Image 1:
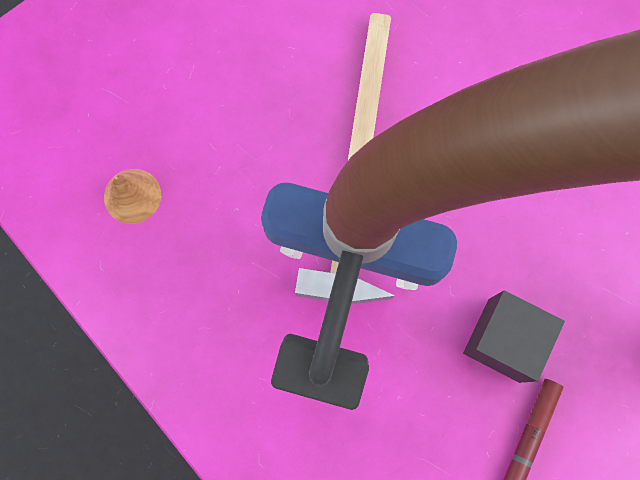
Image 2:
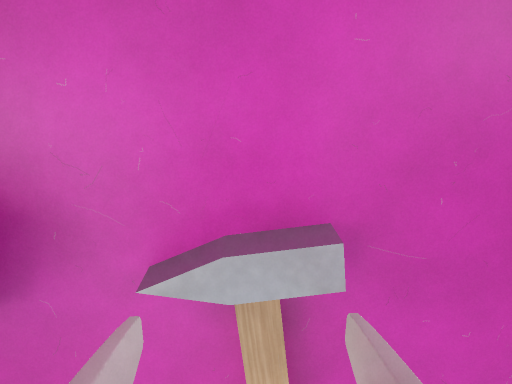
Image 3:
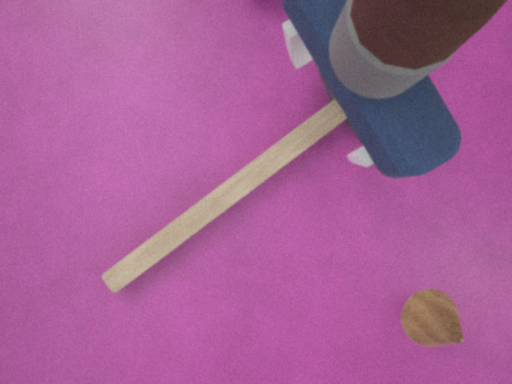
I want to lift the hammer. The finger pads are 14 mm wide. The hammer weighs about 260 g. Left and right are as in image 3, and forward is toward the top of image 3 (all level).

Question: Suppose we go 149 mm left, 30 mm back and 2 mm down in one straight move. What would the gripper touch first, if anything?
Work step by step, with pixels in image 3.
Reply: Path of the gripper's tip: [329, 107] to [146, 144]
Height above the table: 23 mm to 21 mm
Nothing is in the way.
Answer: Nothing
